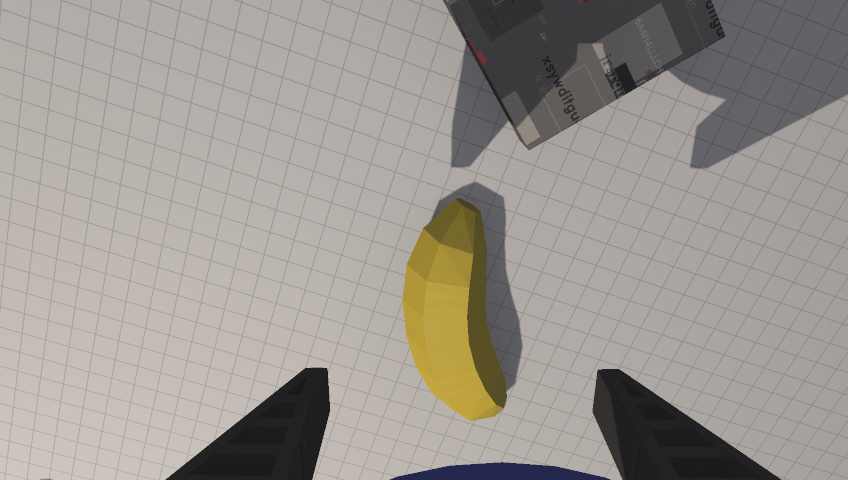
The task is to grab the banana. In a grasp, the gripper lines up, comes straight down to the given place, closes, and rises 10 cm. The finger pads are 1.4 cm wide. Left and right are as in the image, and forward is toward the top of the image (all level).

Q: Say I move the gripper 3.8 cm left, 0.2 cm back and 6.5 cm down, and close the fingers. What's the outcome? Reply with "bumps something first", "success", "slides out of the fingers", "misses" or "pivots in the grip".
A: bumps something first
